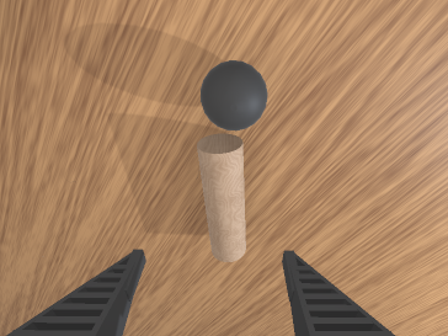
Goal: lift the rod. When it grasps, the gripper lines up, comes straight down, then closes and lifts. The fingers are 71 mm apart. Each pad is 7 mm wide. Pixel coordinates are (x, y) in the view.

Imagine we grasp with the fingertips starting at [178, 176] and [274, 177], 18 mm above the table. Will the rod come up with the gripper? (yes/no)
yes
